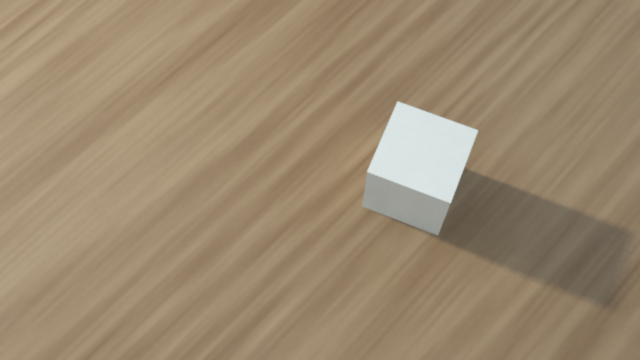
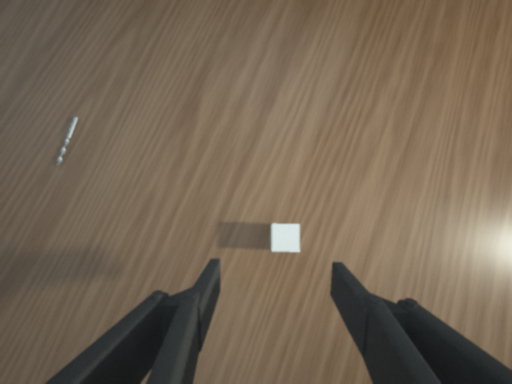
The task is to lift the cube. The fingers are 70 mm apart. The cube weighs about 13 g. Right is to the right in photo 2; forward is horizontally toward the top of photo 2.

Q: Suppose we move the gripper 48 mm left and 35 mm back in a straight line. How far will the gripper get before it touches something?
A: All the way
